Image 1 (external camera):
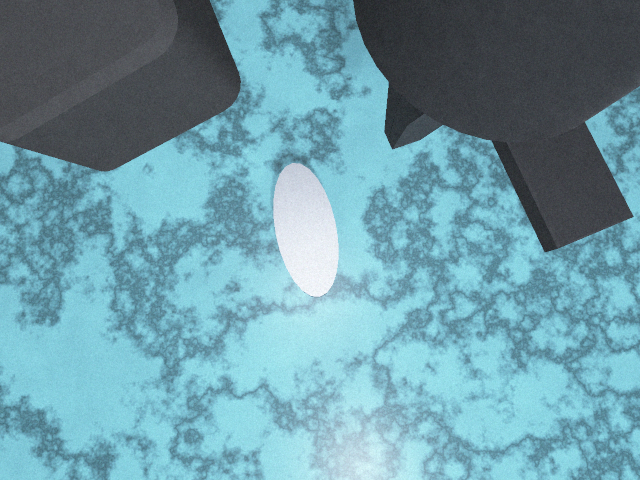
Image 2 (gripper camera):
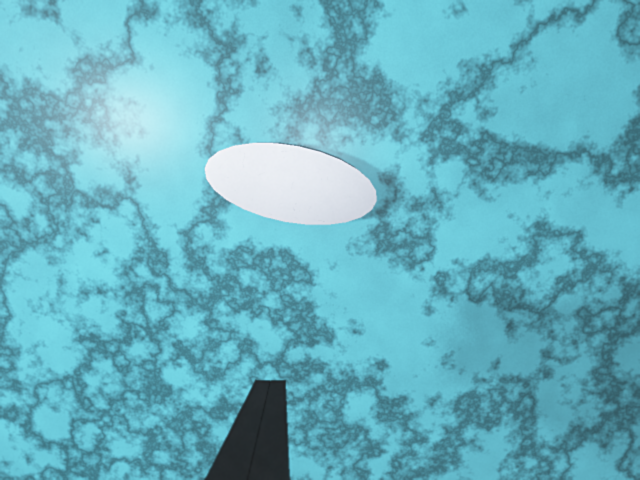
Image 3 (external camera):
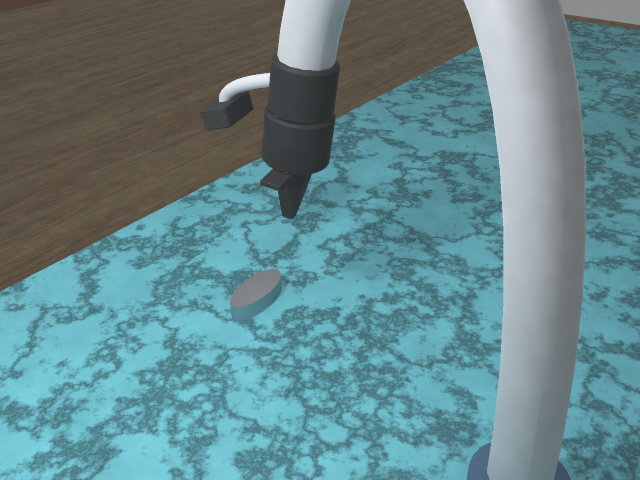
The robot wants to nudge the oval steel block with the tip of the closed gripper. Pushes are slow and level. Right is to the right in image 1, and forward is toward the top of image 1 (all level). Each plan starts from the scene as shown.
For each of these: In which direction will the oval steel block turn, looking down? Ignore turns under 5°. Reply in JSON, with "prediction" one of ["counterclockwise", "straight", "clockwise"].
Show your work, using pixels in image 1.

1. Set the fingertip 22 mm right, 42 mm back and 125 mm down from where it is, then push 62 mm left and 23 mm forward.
Center of mass: [306, 231]
Path: [401, 265] to [311, 232]
Looking along the push, its line passes 1 mm right of the center of mass.
That leaves almost no lever to turn it.
Answer: {"prediction": "straight"}

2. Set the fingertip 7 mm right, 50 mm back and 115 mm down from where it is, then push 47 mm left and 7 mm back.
Center of mass: [306, 231]
Path: [381, 276] to [311, 286]
Looking along the push, its line passes 38 mm left of the center of mass.
Pushing on the left turns it clockwise.
Answer: {"prediction": "clockwise"}

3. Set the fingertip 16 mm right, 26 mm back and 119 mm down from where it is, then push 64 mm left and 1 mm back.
Center of mass: [306, 231]
Path: [393, 241] to [298, 243]
Looking along the push, its line passes 9 mm left of the center of mass.
Pushing on the left turns it clockwise.
Answer: {"prediction": "clockwise"}

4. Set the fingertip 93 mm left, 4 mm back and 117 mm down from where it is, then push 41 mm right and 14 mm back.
Center of mass: [306, 231]
Path: [234, 207] to [293, 227]
Looking along the push, its line passes 1 mm right of the center of mass.
That leaves almost no lever to turn it.
Answer: {"prediction": "straight"}

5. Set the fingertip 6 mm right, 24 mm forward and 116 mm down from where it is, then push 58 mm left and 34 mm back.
Center of mass: [306, 231]
Path: [378, 168] to [293, 215]
Looking along the push, its line passes 13 mm right of the center of mass.
Pushing on the right turns it counterclockwise.
Answer: {"prediction": "counterclockwise"}
